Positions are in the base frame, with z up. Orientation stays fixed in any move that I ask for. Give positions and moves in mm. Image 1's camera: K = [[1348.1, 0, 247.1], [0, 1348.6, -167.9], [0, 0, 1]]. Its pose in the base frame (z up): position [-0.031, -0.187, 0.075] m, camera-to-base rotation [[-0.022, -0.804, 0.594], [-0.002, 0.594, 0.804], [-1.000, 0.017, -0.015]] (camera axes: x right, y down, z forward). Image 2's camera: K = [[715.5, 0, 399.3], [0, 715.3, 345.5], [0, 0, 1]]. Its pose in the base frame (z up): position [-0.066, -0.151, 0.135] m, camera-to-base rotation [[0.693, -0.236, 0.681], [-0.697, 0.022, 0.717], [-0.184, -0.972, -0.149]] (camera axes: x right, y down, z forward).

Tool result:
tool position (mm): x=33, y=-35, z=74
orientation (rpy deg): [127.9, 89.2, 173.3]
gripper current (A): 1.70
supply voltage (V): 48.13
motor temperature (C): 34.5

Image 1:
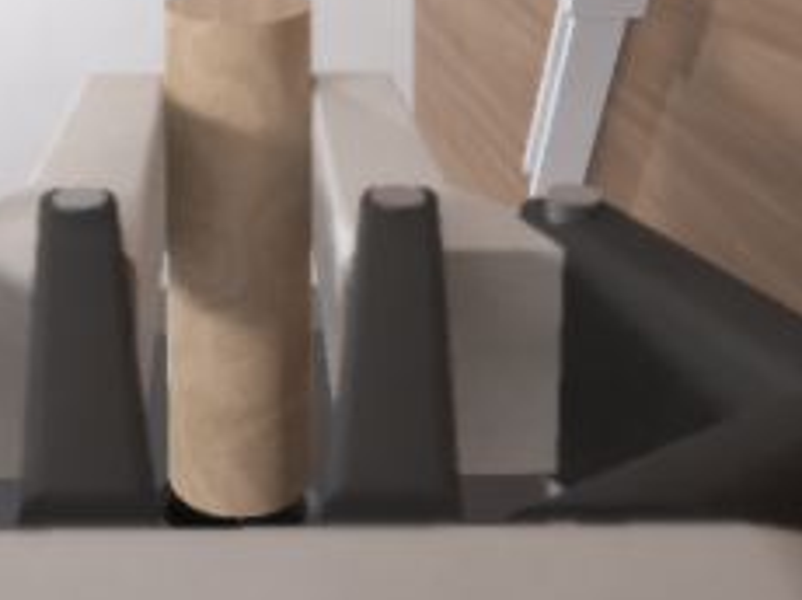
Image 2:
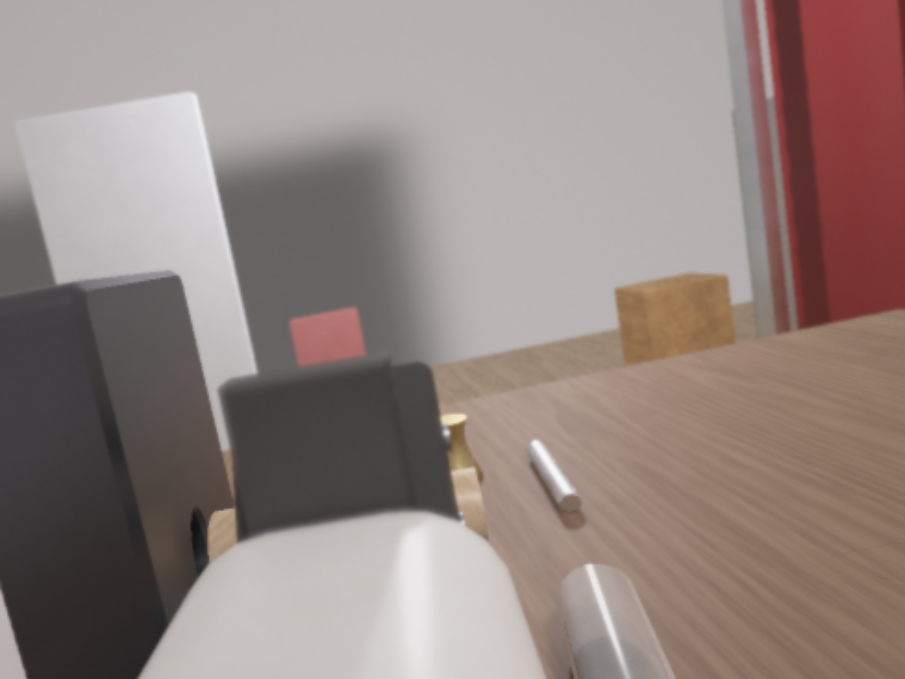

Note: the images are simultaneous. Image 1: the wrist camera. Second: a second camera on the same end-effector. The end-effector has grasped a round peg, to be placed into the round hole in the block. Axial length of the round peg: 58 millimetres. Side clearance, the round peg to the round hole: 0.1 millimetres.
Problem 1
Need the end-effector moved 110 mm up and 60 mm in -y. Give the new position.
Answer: x=33, y=-95, z=184

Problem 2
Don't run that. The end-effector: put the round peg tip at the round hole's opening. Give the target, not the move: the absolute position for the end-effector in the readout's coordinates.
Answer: x=31, y=-32, z=74
